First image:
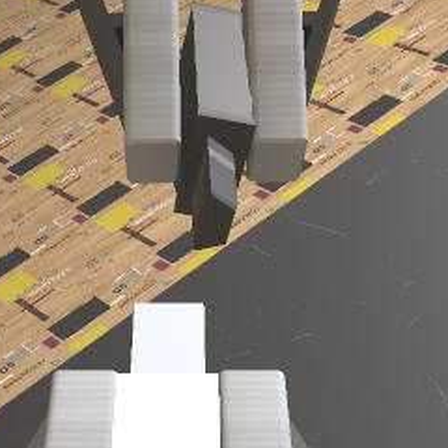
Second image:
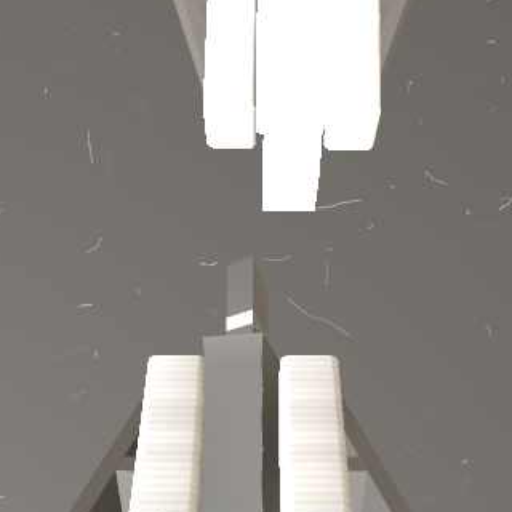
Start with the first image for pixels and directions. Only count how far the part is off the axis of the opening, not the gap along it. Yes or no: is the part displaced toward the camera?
Yes

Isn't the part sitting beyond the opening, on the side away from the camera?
No

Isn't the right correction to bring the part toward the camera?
No

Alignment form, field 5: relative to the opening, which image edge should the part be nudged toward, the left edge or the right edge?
Left edge

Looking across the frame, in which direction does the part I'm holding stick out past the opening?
To the right.

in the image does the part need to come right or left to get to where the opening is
left

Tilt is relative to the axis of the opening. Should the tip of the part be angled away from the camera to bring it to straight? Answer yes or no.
no

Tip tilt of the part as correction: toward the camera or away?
As correction, the tip should be tilted 3° toward the camera.

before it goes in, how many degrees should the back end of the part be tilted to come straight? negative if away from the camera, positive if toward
-3°
